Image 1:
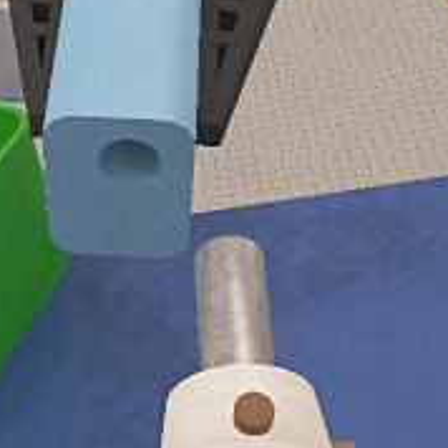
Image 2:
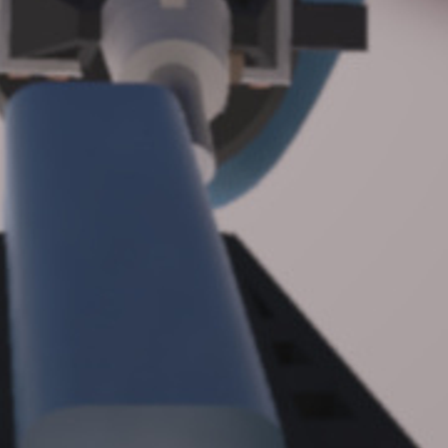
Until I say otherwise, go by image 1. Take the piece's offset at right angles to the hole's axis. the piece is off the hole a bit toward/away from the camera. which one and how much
toward, 3 mm
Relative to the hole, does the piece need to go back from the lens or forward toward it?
Back from the lens, 3 mm.
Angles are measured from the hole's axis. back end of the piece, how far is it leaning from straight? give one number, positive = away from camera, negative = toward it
+2°
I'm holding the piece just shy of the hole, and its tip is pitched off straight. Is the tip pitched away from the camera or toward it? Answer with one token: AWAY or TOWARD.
TOWARD
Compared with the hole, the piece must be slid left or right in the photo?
Left
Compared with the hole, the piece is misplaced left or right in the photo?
Right
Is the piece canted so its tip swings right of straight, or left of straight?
Left
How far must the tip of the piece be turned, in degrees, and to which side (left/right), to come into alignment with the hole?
5 degrees, right
